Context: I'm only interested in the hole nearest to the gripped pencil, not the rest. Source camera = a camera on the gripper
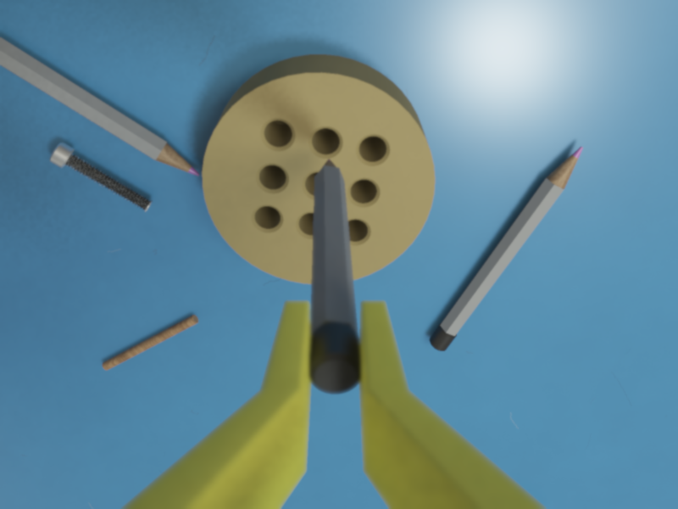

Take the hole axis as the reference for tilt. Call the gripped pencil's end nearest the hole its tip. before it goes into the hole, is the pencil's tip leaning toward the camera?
no
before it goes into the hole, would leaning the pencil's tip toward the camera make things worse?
no
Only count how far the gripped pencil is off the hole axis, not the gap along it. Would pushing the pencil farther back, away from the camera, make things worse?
Yes
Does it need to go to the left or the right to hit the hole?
left
